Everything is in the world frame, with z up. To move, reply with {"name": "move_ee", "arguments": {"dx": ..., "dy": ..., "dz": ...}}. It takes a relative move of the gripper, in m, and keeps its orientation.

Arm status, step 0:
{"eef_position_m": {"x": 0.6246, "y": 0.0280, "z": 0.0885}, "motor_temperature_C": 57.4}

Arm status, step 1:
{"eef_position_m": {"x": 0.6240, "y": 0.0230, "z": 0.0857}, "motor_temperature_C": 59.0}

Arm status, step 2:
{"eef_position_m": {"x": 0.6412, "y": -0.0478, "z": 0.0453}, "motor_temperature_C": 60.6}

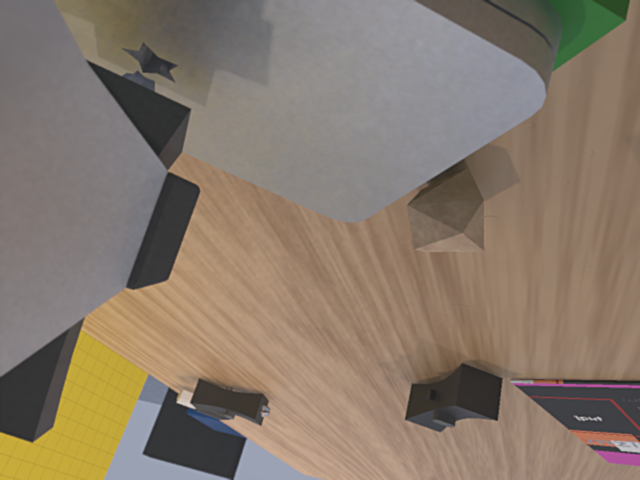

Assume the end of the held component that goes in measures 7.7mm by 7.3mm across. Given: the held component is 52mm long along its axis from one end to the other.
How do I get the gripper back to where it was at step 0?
{"name": "move_ee", "arguments": {"dx": -0.0166, "dy": 0.0758, "dz": 0.0432}}

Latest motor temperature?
60.6 C
